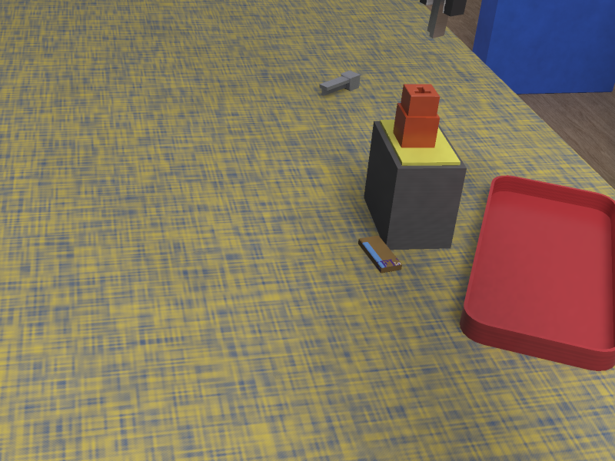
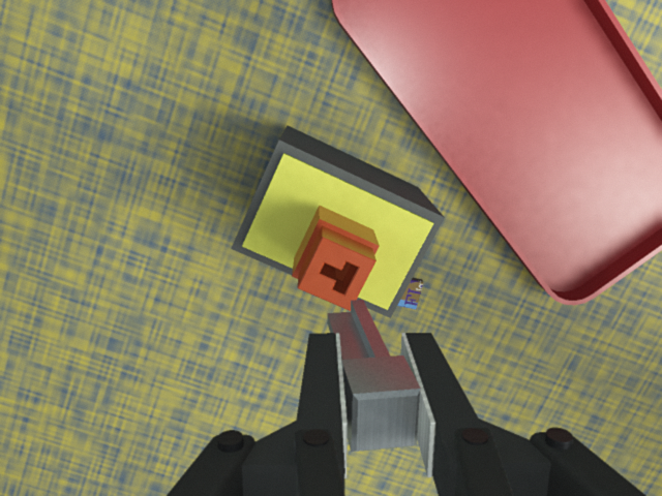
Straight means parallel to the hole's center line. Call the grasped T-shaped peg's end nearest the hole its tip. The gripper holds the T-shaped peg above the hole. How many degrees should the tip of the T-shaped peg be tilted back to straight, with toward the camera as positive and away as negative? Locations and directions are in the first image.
+8°
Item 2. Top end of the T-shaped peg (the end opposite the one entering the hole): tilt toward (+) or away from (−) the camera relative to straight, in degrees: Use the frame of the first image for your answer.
8°
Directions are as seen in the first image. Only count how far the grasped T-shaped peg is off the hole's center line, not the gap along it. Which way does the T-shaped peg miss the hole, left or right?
right
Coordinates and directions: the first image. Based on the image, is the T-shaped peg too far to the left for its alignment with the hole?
No
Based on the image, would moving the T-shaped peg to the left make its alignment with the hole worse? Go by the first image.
No
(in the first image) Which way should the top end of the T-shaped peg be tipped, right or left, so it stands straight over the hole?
It should be tipped left.
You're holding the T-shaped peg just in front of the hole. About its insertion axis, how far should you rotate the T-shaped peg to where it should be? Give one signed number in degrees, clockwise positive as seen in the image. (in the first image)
+25°
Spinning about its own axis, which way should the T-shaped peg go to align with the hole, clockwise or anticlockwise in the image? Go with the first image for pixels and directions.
It should go clockwise.
